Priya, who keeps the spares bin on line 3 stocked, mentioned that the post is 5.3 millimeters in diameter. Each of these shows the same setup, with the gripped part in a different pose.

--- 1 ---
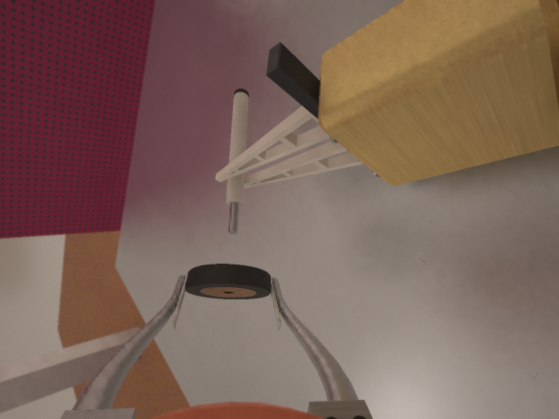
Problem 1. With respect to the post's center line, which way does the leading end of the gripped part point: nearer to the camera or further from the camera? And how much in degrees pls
0 degrees

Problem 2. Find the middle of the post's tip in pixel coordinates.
x=232, y=232

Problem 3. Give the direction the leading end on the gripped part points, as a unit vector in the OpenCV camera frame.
[0.01, -0.90, 0.43]

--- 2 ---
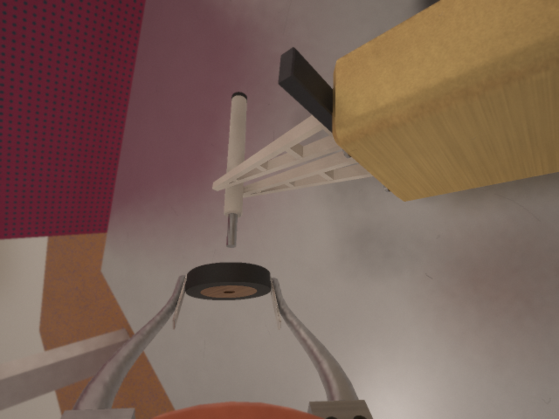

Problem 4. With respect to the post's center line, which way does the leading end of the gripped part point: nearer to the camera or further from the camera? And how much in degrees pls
Further, 2 degrees

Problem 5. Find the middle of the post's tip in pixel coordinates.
x=231, y=246

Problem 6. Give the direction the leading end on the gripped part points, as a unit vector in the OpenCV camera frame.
[-0.05, -0.89, 0.46]

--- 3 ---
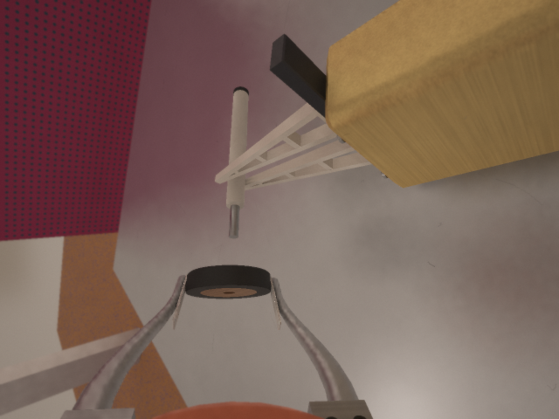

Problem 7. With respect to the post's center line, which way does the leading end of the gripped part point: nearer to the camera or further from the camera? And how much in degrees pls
Nearer, 1 degree

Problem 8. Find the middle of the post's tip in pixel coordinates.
x=233, y=236

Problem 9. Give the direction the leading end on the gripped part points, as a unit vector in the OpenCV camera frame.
[-0.04, -0.91, 0.41]

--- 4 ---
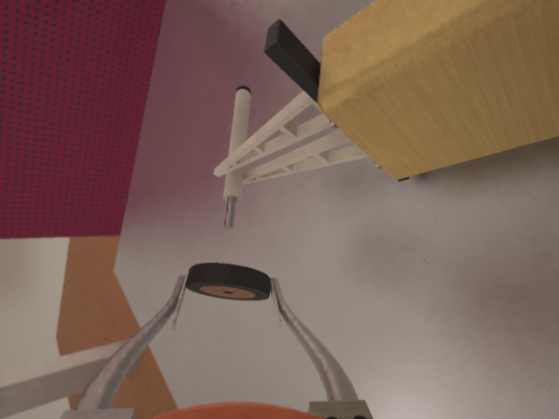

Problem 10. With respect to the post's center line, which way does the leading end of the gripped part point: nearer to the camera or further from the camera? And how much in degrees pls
Nearer, 2 degrees

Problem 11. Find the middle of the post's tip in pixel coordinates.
x=228, y=227

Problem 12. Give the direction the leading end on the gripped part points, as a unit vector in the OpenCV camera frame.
[0.10, -0.89, 0.44]

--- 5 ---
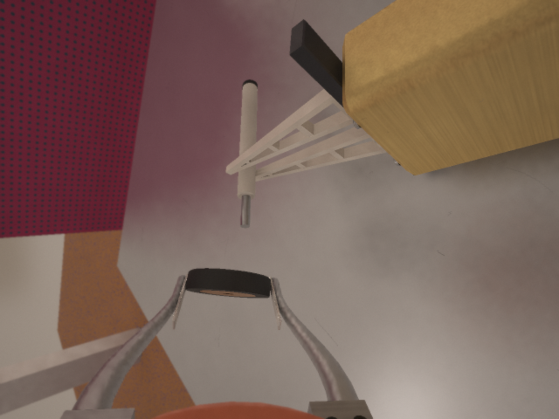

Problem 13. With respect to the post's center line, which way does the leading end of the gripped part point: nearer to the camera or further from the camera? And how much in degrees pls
Nearer, 6 degrees

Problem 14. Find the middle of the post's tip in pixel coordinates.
x=245, y=226

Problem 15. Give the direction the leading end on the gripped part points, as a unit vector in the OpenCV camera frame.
[0.08, -0.94, 0.35]

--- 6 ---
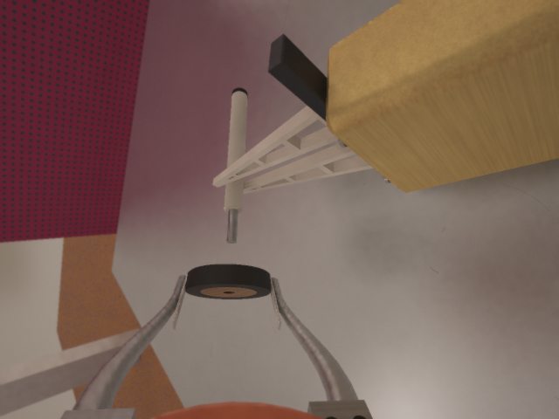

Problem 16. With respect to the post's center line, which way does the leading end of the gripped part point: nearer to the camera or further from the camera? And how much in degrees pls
0 degrees

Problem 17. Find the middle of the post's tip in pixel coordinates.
x=231, y=242

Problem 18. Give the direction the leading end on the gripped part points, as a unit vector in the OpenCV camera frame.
[-0.01, -0.90, 0.43]

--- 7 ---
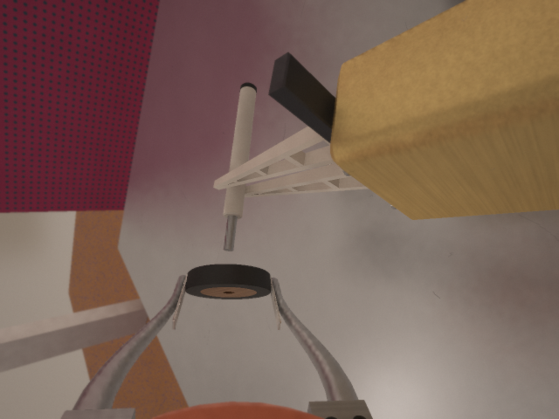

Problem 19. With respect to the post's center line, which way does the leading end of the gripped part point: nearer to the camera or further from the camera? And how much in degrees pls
Further, 5 degrees

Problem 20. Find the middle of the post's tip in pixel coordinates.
x=228, y=250

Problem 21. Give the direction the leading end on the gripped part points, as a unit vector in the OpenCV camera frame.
[-0.01, -0.90, 0.43]

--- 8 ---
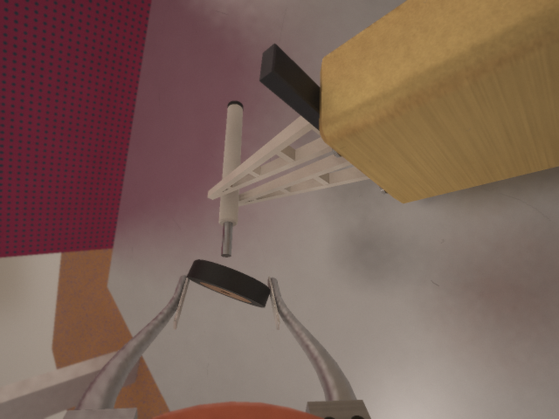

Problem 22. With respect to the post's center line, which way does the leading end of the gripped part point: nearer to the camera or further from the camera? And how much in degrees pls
Nearer, 8 degrees

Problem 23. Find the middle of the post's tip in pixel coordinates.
x=226, y=255

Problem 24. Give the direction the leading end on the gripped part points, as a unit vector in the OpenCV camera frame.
[0.34, -0.87, 0.37]
